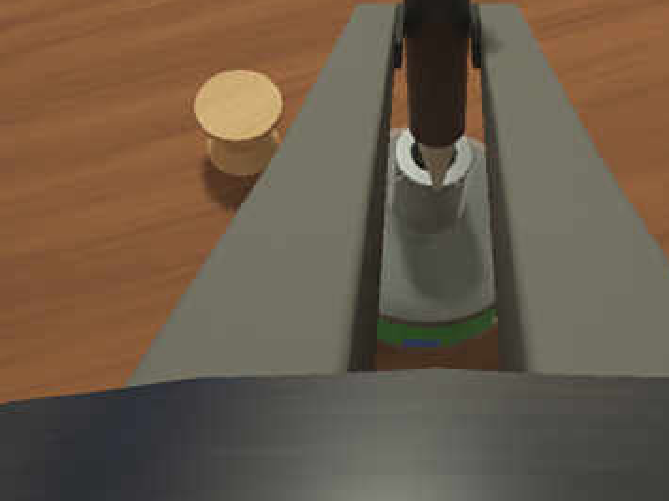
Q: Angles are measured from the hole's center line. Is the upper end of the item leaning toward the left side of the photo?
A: Yes

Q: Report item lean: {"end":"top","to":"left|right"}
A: {"end":"top","to":"left"}

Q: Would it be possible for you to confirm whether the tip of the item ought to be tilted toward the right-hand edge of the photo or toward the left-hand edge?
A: It ought to be tilted toward the left-hand edge.

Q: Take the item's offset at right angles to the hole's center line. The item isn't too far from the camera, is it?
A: No, it isn't.

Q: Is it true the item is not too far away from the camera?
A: Yes
